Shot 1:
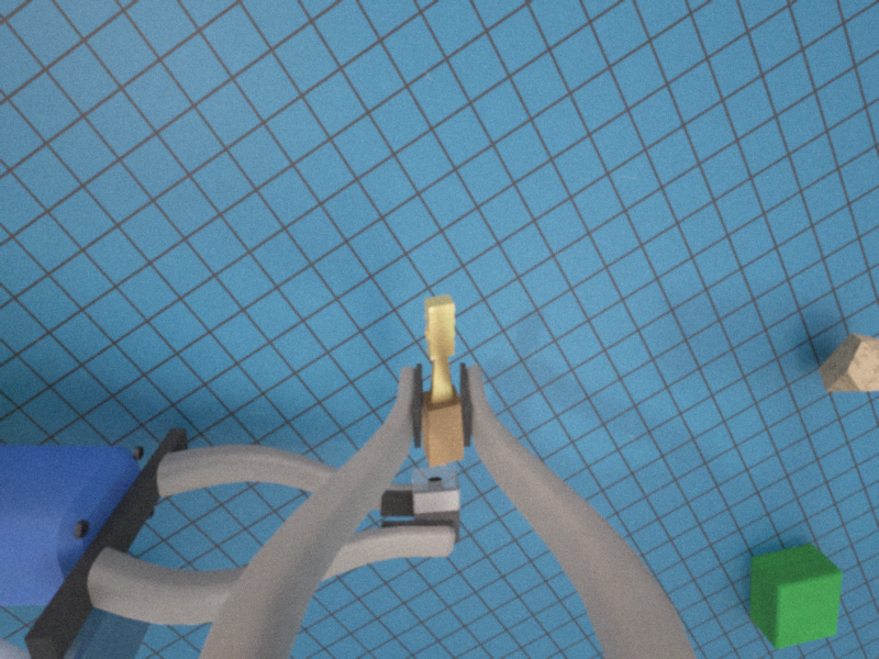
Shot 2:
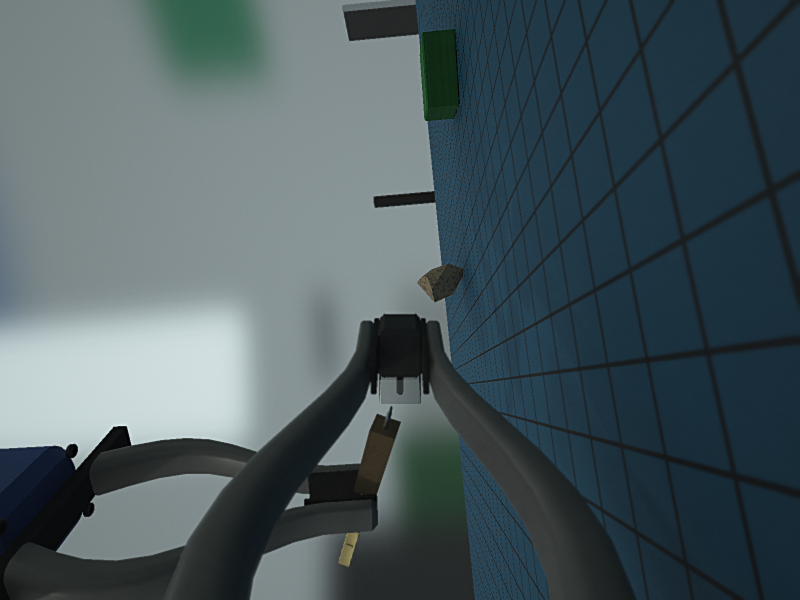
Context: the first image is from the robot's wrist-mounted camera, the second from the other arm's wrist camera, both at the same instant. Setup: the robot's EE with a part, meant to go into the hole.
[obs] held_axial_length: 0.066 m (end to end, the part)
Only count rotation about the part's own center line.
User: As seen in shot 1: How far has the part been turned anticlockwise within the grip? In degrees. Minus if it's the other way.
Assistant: 16
